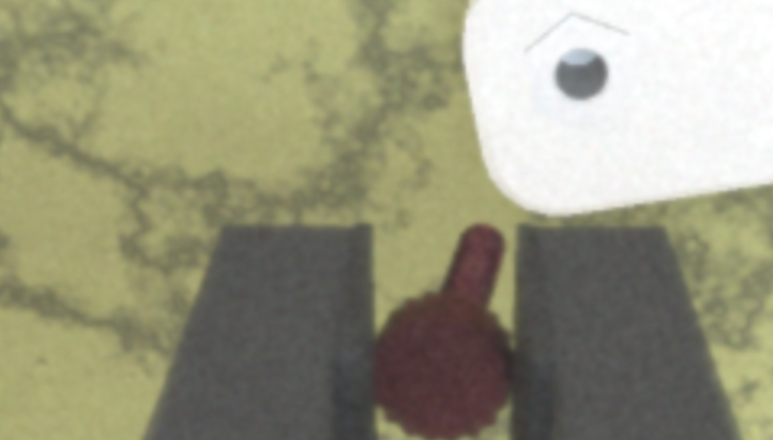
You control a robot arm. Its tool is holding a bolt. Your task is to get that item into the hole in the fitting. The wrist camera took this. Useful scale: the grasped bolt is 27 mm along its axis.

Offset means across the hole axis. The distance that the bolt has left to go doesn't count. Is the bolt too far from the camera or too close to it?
Too far from the camera, by 4.5 mm.
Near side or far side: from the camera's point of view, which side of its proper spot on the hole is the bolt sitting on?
Far side
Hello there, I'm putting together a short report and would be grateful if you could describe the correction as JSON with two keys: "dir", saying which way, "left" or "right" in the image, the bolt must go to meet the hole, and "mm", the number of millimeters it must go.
{"dir": "right", "mm": 11.1}
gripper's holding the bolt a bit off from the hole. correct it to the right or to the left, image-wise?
to the right
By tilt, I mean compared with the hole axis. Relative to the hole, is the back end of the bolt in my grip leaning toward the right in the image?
No
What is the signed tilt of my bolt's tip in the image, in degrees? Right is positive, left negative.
6°
